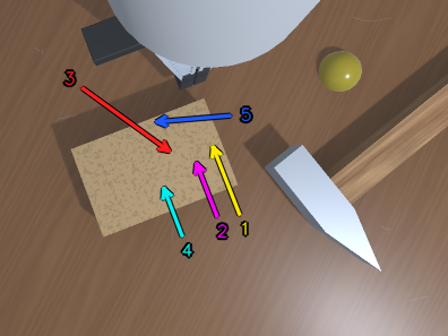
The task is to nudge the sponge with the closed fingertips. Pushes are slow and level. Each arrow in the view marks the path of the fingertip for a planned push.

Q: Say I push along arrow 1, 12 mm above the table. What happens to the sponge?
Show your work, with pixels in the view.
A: The push goes from [239, 214] to [213, 147].
In the view, it goes mostly up.
The center of mass is at [155, 166].
The push's line passes right of the center of mass.
Pushing up, right of the center of mass, turns it counterclockwise.
Answer: It slides, and turns counterclockwise by about 30° (seen from above).
